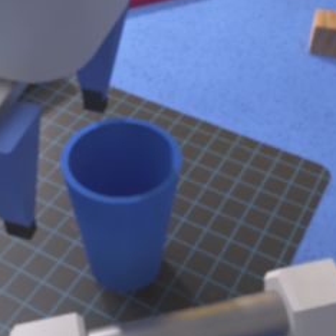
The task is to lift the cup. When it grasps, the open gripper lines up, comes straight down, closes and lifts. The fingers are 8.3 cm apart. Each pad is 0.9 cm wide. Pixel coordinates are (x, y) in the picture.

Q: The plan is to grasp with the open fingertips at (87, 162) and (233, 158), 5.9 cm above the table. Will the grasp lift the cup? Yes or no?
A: No
